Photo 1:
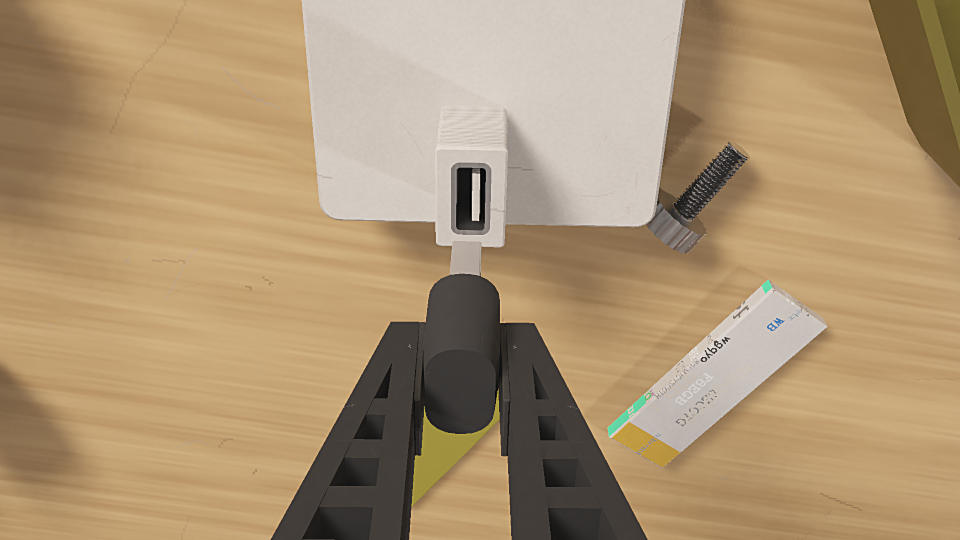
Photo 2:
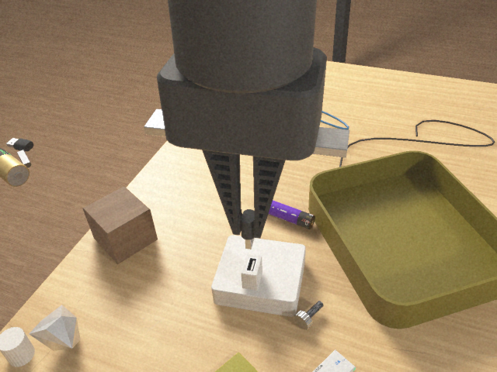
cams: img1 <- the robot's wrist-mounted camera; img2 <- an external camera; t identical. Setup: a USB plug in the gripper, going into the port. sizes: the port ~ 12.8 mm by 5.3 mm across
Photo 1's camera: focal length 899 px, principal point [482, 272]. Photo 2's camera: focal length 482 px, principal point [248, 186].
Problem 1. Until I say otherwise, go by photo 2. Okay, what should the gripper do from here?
It's lined up and straight, so guide it straight in.
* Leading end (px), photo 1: [466, 273]
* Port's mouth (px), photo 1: [470, 199]
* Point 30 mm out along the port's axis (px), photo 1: [466, 291]
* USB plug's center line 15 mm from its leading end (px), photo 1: [463, 329]
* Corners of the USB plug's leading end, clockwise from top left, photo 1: [452, 240], [481, 240], [480, 304], [452, 304]
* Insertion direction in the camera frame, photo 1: [0.01, -0.54, 0.84]
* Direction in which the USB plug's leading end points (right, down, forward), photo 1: [0.02, -0.54, 0.84]
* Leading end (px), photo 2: [250, 243]
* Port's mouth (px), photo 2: [251, 264]
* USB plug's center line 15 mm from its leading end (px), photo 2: [249, 229]
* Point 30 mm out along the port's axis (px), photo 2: [249, 238]
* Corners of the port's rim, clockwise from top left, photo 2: [250, 257], [256, 258], [253, 271], [246, 270]
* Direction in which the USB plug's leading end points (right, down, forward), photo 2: [0.05, 0.75, 0.66]
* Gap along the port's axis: 25 mm
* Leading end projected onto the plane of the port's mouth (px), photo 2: [251, 264]
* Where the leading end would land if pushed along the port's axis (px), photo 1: [470, 199]
